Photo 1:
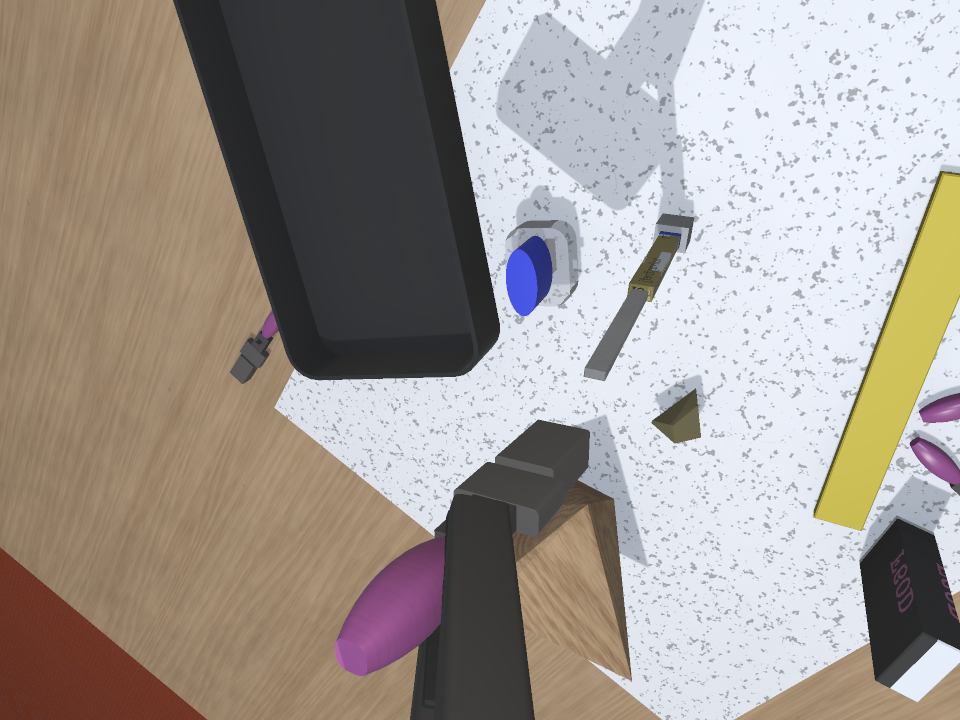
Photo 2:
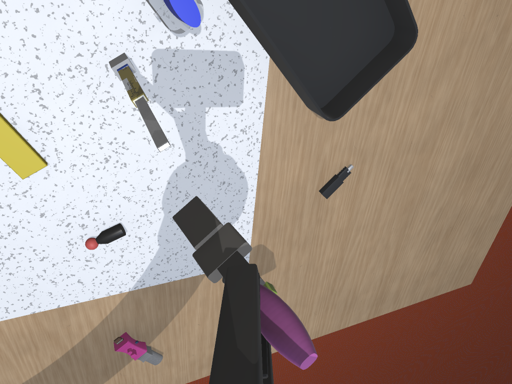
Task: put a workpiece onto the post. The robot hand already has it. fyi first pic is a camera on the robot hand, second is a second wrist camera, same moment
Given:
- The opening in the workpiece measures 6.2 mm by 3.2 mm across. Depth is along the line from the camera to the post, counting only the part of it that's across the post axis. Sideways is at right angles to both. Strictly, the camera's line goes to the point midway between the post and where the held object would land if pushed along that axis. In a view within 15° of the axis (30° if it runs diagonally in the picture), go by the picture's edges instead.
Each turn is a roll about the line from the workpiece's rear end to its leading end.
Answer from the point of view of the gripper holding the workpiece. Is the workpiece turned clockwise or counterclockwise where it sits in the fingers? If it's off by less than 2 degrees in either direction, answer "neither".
Counterclockwise

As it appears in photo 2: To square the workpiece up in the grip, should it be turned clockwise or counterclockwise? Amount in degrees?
Clockwise, 20.6 degrees

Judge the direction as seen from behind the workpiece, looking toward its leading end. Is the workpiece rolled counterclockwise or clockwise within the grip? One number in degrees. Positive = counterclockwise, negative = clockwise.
20.6
